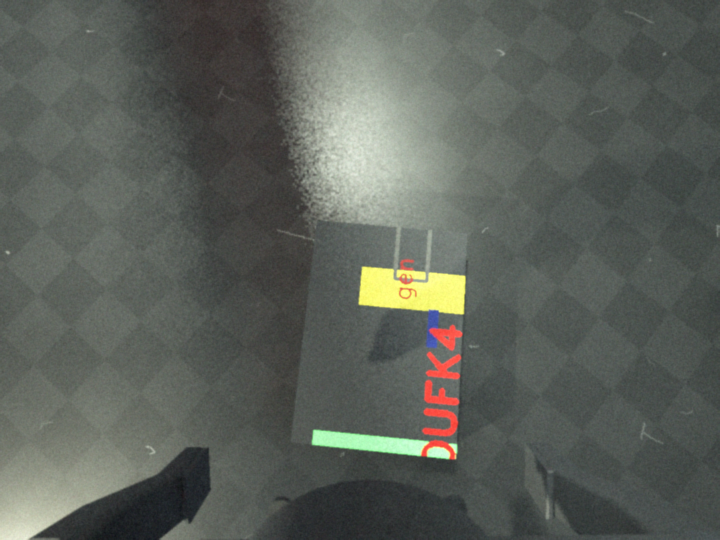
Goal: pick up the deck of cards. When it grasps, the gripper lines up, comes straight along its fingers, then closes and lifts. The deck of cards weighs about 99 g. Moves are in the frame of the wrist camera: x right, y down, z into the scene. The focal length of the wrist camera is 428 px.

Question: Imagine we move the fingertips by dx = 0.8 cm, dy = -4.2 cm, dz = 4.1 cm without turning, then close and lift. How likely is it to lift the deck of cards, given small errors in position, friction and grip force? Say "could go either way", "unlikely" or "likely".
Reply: unlikely

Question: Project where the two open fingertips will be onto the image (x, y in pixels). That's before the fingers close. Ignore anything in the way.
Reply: [264, 321] and [505, 317]

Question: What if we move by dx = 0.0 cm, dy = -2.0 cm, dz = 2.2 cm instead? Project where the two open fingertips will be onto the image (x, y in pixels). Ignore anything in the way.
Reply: [230, 386] and [501, 382]

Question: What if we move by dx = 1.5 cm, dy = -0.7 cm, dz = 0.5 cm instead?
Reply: [262, 441] and [565, 437]

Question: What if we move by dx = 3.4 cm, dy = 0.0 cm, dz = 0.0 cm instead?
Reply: [316, 468] and [631, 464]

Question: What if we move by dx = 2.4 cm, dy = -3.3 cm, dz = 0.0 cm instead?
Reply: [284, 364] and [598, 359]

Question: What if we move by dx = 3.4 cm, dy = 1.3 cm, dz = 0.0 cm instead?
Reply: [317, 507] and [631, 503]

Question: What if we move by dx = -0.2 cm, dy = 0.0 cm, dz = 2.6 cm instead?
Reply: [229, 437] and [493, 433]
